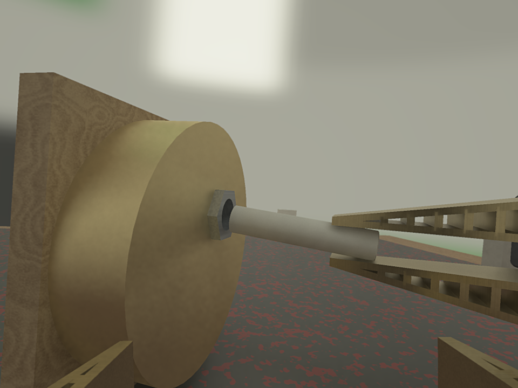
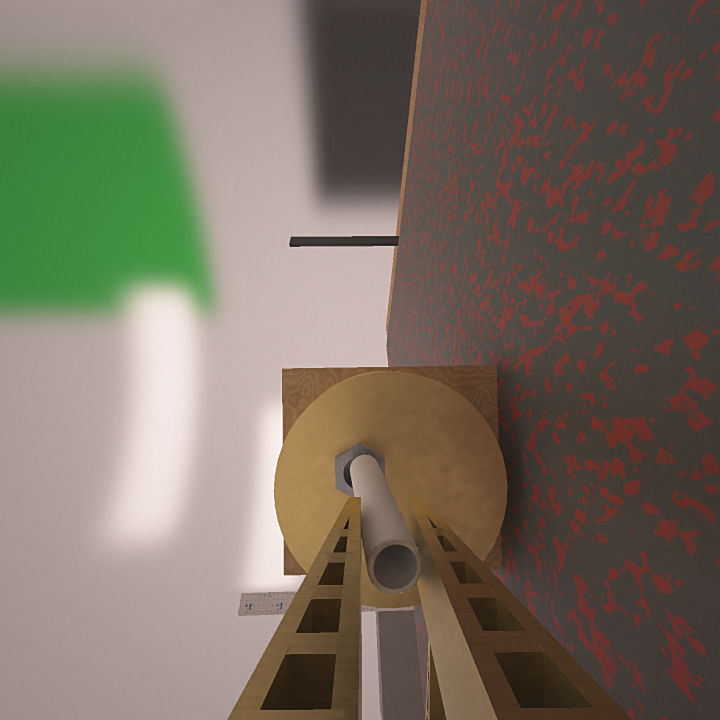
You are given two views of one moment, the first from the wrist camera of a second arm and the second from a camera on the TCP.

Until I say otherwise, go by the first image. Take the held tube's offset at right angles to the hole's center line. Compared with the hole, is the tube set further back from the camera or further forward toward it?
Further back
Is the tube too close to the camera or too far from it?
Too far
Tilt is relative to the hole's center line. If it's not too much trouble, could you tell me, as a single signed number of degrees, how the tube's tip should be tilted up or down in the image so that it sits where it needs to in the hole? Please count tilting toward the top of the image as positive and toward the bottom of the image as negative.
-4°
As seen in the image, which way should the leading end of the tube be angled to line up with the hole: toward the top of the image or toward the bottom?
bottom
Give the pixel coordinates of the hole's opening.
(227, 214)
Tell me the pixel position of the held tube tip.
(234, 218)
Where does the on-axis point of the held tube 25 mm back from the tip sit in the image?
(276, 226)
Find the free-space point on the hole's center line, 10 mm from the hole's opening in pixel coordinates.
(244, 216)
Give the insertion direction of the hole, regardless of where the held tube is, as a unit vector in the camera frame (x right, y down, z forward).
[-0.96, -0.08, 0.26]
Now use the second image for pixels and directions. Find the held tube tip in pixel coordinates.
(364, 469)
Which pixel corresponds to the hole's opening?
(360, 473)
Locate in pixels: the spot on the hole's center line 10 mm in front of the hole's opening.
(360, 480)
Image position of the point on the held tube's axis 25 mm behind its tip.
(370, 488)
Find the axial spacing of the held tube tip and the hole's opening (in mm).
3 mm
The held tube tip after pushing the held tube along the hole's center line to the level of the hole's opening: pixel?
(364, 467)
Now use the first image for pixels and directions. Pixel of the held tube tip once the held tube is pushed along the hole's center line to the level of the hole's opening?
(229, 218)
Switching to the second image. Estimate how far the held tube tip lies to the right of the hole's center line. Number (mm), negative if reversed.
3
